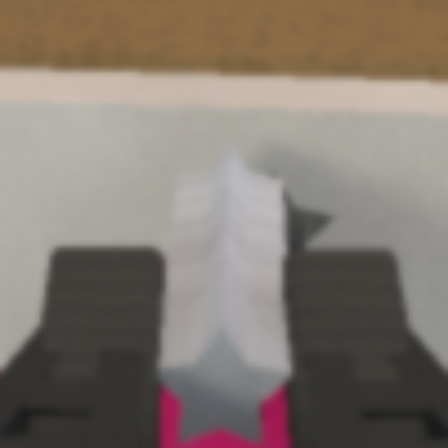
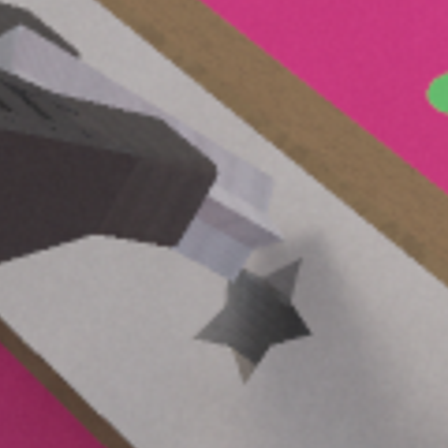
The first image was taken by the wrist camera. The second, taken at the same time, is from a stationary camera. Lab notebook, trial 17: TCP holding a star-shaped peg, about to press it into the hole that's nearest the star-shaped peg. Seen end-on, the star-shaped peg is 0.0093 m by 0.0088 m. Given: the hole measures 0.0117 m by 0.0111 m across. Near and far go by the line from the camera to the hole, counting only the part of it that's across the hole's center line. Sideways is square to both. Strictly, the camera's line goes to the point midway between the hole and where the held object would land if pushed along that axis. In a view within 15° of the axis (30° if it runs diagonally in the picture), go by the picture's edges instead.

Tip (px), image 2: (240, 225)
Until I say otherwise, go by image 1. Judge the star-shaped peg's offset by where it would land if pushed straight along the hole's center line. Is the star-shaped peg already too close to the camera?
Yes
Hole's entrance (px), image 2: (255, 315)
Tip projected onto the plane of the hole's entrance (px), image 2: (265, 245)
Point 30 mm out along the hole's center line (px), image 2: (78, 181)
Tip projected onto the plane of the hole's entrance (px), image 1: (232, 181)
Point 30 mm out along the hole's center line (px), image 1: (264, 345)
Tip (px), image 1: (229, 194)
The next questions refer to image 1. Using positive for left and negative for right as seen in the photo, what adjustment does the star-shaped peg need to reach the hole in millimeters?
-4.2 mm
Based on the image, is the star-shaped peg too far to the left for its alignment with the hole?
Yes
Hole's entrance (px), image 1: (271, 234)
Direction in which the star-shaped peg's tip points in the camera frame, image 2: [0.42, 0.46, 0.78]
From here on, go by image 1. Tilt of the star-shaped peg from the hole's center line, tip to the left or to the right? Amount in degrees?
Left, 2°
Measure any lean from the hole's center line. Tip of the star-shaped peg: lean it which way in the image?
Right
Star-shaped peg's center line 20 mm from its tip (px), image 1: (225, 281)
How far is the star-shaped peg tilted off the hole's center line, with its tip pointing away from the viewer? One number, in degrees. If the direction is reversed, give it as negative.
-5
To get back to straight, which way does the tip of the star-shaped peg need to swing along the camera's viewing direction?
Away from the camera
